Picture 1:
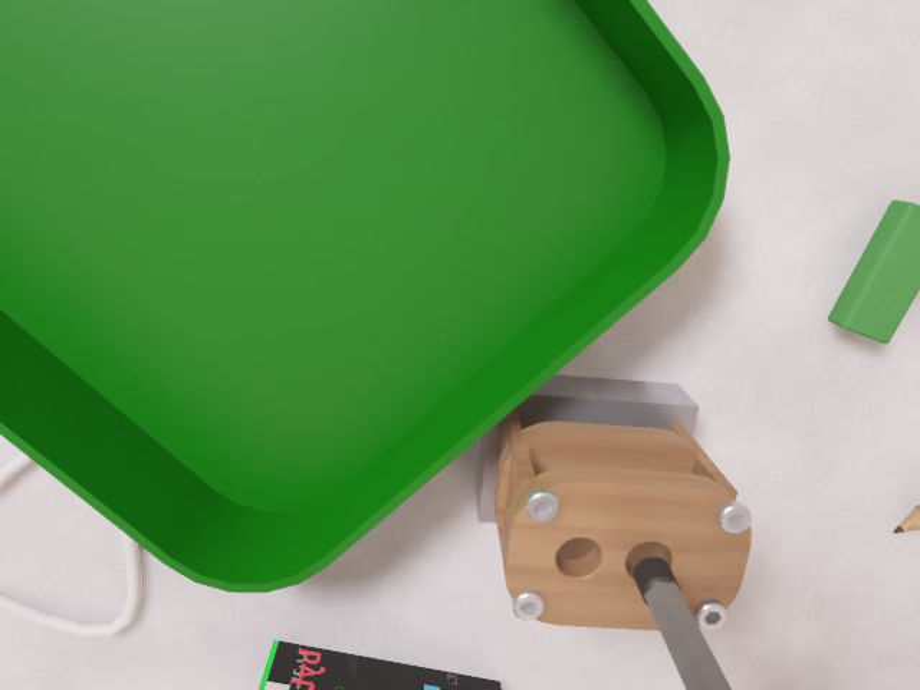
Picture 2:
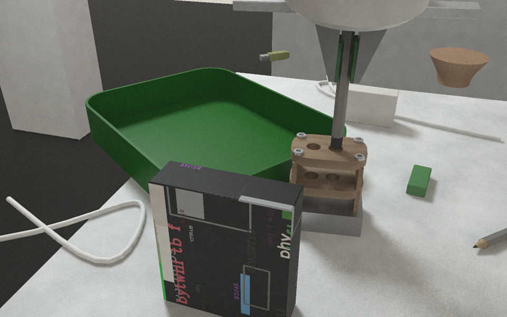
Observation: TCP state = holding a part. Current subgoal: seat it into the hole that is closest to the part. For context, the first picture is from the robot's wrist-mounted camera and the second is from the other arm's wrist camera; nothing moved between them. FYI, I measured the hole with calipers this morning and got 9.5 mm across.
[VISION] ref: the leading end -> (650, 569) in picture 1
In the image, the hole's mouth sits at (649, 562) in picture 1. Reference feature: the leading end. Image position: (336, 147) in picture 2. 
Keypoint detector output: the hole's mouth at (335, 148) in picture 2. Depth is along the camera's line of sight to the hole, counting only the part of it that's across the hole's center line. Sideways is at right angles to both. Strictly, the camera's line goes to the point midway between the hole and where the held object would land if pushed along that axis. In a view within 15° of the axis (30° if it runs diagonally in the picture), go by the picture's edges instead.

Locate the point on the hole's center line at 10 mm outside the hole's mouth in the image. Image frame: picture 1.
(664, 594)

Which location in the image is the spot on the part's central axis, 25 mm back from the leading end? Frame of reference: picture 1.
(693, 658)

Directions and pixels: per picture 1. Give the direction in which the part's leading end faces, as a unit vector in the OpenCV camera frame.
[-0.04, -0.30, 0.95]

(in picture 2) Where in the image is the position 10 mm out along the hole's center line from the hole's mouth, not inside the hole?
(337, 134)

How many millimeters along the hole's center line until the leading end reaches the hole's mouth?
1.0 mm

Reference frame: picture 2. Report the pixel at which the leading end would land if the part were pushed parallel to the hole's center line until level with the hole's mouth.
(335, 148)

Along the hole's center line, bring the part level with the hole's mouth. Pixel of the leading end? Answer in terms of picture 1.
(648, 566)

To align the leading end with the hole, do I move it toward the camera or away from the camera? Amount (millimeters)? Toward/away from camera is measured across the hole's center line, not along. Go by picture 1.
Toward, 0.8 mm

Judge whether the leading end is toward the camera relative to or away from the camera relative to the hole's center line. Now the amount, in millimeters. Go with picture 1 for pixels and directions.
Away, 0.8 mm

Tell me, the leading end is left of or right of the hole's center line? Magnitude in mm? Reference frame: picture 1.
Left, 0.5 mm
